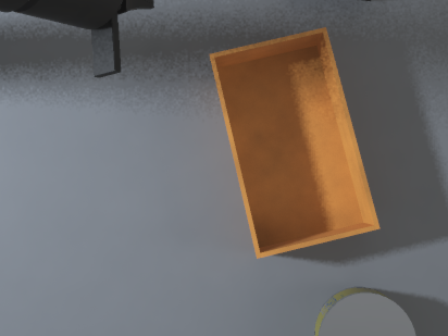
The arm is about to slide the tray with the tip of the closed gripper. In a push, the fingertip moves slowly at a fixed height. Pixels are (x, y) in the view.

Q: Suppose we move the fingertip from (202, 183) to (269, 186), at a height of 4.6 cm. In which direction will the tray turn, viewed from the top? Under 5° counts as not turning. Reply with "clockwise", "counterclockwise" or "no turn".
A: counterclockwise
